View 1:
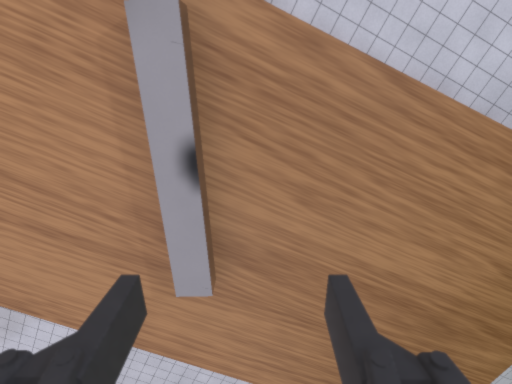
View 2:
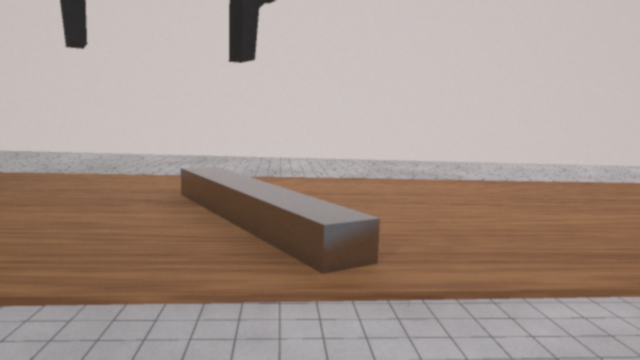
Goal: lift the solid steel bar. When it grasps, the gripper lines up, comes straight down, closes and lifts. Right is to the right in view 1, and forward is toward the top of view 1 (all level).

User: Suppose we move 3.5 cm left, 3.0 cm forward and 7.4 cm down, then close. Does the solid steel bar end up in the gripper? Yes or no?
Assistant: Yes

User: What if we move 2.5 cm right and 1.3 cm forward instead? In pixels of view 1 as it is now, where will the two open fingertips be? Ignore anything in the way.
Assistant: [206, 269] and [397, 269]

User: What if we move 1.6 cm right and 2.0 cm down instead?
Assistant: [195, 263] and [353, 264]

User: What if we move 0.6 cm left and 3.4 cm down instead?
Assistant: [155, 245] and [298, 245]

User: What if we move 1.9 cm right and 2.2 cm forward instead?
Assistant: [186, 246] and [384, 246]

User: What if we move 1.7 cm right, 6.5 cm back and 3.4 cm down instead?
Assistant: [211, 341] and [333, 341]

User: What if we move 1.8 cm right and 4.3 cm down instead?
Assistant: [208, 236] and [343, 236]

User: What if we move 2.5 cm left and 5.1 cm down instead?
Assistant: [132, 227] and [261, 227]

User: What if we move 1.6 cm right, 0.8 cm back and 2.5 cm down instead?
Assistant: [199, 270] and [348, 270]
